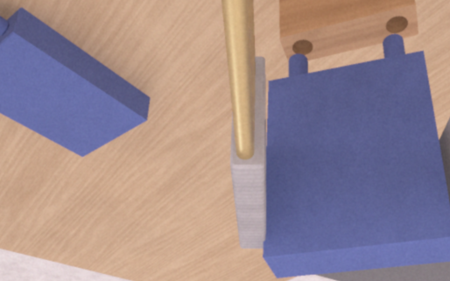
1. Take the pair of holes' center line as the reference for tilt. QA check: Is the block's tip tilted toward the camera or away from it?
The tip is tilted 3° away from the camera.
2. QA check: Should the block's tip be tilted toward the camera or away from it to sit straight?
The tip should be tilted 3° toward the camera.
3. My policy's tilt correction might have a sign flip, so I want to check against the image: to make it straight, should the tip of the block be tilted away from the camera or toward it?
The tip should be tilted toward the camera.
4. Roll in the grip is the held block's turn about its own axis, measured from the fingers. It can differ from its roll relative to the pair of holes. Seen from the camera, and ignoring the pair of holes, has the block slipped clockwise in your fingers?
No
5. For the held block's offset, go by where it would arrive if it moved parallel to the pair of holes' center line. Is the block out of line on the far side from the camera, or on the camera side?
On the far side from the camera, 2 mm.
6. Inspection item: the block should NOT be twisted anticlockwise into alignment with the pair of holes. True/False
False
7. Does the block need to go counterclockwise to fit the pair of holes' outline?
Yes
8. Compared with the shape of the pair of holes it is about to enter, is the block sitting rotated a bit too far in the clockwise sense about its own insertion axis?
Yes
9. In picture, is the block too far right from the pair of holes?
No
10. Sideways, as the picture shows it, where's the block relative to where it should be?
Too far left
